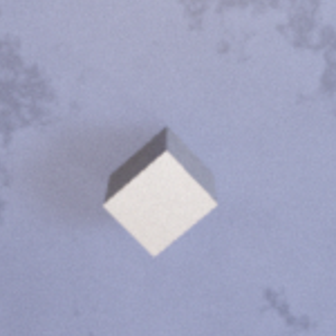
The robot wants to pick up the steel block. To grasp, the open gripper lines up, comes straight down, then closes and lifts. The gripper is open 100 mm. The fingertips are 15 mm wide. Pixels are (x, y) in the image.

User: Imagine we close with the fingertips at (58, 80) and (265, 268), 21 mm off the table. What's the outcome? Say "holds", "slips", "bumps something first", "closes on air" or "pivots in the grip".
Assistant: holds
